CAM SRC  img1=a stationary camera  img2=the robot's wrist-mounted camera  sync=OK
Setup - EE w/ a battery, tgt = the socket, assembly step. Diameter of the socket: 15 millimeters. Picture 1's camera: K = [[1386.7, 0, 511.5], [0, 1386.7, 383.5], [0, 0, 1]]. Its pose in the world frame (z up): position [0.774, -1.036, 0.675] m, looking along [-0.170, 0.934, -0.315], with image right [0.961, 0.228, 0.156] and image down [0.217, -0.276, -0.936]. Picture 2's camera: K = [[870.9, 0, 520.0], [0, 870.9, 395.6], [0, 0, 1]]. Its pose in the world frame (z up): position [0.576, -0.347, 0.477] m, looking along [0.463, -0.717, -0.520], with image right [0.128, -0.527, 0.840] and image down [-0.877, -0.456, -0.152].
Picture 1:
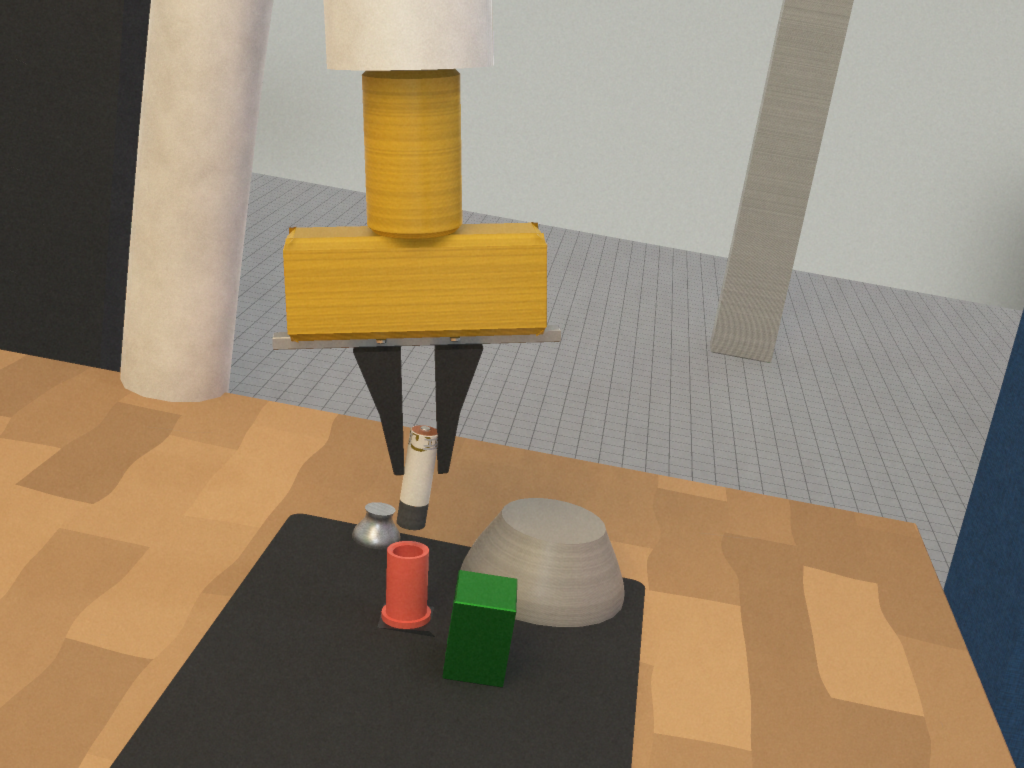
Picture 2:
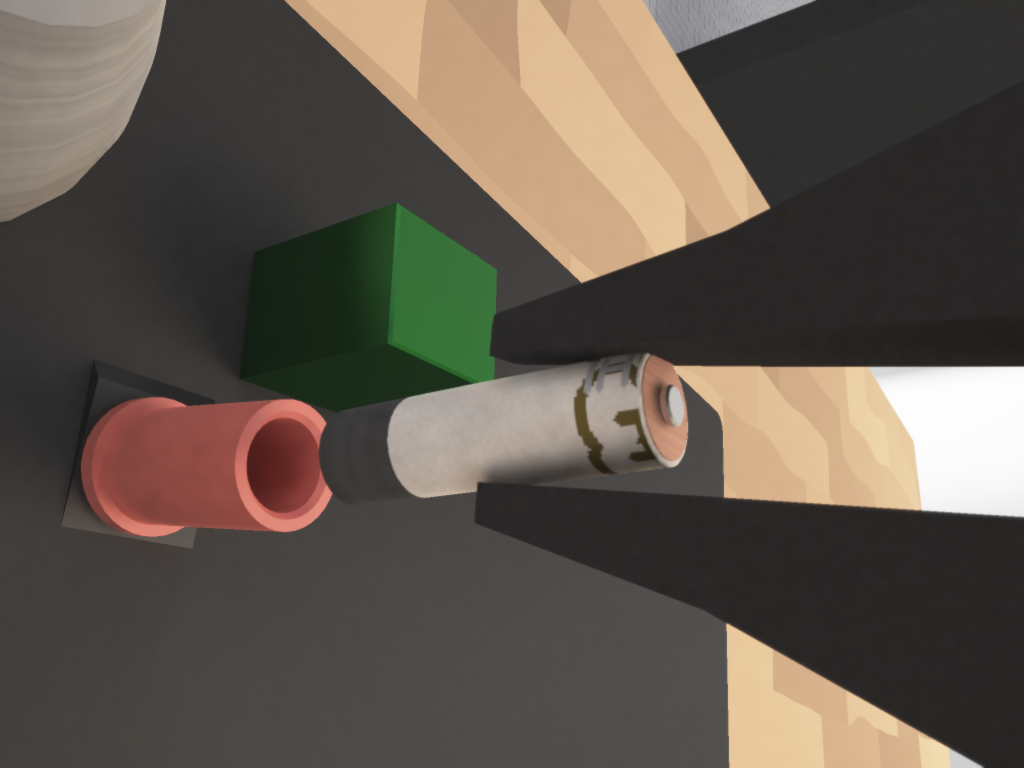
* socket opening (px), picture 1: (408, 549)
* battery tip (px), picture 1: (410, 524)
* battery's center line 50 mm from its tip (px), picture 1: (425, 430)
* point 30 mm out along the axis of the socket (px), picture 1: (409, 493)
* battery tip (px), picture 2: (352, 457)
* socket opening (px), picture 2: (289, 465)
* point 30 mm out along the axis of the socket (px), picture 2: (439, 463)
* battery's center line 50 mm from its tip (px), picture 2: (666, 406)
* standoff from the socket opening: 13.6 mm
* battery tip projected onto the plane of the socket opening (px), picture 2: (288, 458)
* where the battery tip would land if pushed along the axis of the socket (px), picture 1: (410, 549)
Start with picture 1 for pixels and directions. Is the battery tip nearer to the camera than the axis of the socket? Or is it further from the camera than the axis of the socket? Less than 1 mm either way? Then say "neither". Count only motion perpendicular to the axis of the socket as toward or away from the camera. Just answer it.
neither
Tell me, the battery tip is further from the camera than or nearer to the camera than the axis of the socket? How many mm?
further, 0.3 mm
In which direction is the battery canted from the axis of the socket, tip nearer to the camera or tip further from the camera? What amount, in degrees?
further, 1 degree
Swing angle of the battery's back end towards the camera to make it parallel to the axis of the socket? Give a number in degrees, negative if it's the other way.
-1
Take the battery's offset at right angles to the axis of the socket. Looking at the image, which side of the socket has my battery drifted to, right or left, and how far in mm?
Right, 0.9 mm
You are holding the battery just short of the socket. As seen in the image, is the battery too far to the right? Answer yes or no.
Yes
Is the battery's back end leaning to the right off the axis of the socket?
yes
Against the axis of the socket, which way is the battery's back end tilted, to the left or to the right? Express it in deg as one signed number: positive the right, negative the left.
+6
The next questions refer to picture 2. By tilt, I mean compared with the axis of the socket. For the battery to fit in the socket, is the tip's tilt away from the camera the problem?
No
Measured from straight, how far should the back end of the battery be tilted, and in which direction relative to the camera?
2°, toward the camera
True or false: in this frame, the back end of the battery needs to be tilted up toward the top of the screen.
False
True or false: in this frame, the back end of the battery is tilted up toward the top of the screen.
True
